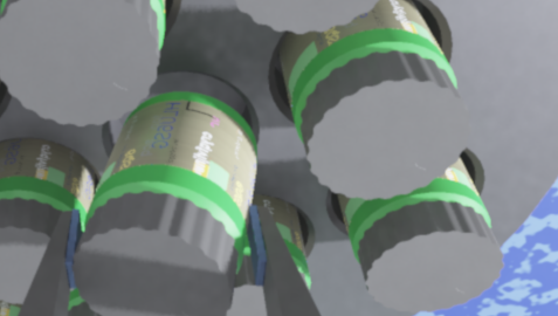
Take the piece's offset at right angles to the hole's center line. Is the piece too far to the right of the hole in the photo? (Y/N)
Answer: Y

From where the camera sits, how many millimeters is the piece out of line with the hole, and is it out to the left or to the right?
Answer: 2.5 mm, to the right

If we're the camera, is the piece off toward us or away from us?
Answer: toward us

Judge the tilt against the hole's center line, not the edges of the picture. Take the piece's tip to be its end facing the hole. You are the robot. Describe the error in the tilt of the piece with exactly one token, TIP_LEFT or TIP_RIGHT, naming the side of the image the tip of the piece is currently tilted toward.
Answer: TIP_RIGHT

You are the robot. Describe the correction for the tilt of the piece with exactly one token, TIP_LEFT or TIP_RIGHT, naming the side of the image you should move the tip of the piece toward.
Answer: TIP_LEFT

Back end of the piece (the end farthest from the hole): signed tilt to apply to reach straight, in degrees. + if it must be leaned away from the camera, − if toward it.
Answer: 3°

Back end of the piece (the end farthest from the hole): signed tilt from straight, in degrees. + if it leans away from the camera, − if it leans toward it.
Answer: -3°

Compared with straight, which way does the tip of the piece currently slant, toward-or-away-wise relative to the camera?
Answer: Away from the camera
